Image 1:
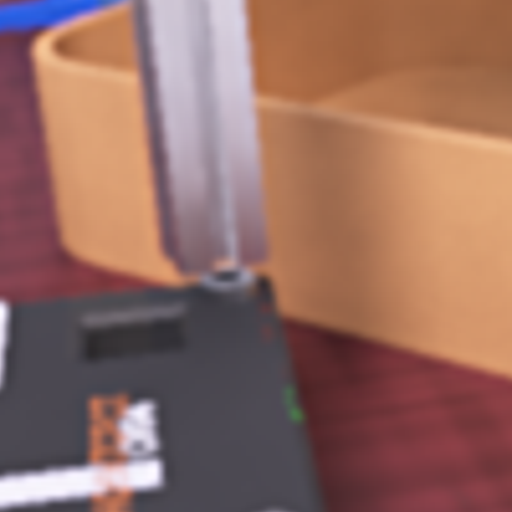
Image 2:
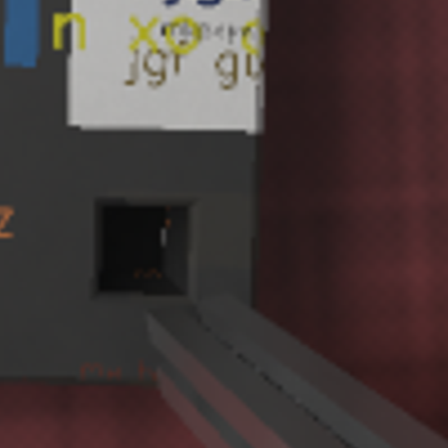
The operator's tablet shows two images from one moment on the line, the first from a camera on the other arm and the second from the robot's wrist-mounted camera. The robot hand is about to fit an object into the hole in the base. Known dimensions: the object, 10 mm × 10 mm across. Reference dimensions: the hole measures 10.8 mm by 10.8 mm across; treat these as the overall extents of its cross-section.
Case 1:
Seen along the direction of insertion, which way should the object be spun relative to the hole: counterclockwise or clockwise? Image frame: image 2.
It should be spun clockwise.

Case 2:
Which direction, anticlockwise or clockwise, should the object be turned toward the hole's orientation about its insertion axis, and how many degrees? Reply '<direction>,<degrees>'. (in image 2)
clockwise,13

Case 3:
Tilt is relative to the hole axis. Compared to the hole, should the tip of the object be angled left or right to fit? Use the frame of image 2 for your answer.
Right.

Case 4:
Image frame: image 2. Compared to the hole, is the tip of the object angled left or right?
Left.

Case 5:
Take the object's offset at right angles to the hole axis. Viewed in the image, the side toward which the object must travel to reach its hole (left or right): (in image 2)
Left

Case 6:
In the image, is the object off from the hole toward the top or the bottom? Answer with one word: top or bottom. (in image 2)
bottom

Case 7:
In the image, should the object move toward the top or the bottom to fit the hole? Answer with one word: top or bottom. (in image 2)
top

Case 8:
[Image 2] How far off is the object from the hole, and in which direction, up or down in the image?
10.1 mm down
